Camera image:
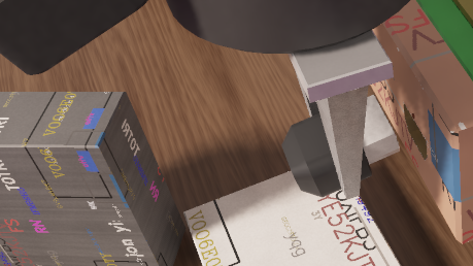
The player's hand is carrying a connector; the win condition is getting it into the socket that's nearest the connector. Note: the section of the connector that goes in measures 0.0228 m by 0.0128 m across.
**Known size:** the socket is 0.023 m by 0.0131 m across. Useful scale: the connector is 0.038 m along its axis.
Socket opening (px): [415, 133]
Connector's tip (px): [388, 125]
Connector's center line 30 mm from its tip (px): [312, 158]
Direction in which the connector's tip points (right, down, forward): [0.91, -0.40, 0.08]
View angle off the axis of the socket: 77°
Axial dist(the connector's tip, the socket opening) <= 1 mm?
No
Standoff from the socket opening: 10.5 mm
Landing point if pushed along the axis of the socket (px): [415, 116]
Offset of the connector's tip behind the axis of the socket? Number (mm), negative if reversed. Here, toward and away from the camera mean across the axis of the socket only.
-8.6
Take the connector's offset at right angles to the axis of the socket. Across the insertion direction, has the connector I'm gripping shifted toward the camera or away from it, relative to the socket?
It has shifted toward the camera.
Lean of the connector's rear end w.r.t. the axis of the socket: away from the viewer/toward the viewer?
Away
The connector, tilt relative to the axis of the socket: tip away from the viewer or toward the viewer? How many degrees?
Toward, 7°
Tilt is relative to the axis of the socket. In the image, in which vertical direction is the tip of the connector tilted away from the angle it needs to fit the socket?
Up
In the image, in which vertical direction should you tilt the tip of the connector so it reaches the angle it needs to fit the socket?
Down
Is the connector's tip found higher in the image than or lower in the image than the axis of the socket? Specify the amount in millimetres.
Higher, 6.0 mm
